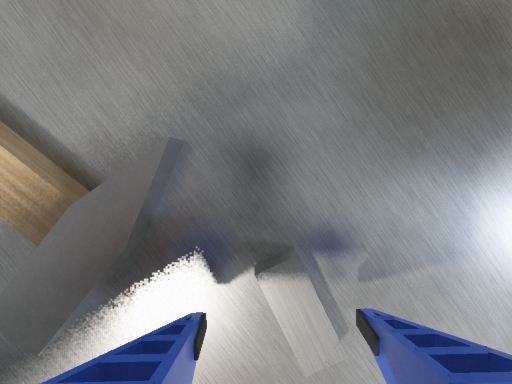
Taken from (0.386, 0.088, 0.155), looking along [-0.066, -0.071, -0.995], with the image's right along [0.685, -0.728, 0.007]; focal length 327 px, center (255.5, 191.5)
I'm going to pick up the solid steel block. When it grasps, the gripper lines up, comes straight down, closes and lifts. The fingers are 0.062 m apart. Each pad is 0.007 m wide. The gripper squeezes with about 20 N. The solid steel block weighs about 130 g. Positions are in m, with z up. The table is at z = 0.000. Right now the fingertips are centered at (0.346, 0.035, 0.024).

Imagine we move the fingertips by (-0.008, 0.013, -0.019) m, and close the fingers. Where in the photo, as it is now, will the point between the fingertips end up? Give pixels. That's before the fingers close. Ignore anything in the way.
(246, 292)

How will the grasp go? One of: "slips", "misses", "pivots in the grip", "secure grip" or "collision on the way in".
collision on the way in

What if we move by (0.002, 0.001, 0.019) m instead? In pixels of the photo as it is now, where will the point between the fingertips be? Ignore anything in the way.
(287, 339)
